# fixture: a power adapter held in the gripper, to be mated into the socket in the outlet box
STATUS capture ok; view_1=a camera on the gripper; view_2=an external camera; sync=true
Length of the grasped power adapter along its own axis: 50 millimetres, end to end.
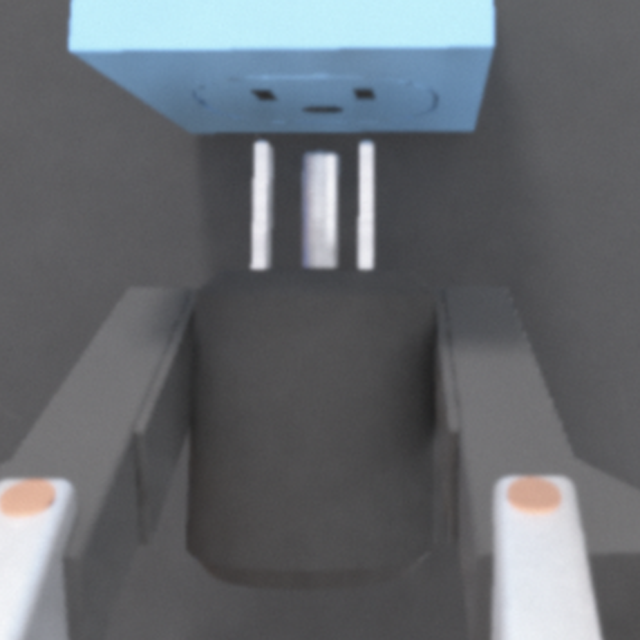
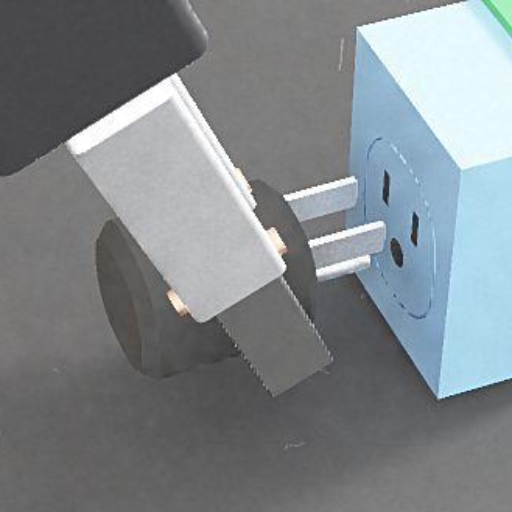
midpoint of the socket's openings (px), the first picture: (318, 101)
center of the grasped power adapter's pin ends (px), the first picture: (318, 148)
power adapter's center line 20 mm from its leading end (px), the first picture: (315, 307)
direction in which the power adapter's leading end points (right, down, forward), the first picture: [0.00, -0.98, 0.19]
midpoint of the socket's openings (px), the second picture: (398, 229)
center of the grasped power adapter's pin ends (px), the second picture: (368, 232)
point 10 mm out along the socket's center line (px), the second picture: (350, 242)
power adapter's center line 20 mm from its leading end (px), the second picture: (269, 261)
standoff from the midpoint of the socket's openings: 6.3 mm
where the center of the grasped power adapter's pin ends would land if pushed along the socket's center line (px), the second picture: (399, 224)
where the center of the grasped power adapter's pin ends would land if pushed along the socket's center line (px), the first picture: (318, 100)

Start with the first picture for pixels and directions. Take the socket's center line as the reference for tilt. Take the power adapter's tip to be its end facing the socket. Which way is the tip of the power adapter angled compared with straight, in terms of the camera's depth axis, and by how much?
Toward the camera, 2°

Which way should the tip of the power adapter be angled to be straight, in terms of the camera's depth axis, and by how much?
Away from the camera, 2°

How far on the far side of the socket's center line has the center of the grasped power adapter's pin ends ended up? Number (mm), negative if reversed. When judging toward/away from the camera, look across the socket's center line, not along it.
-1.3

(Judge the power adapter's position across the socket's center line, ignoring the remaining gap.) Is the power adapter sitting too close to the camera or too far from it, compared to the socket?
Too close

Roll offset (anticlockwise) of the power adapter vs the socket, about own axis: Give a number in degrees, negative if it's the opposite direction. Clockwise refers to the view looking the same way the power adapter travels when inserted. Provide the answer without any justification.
-3
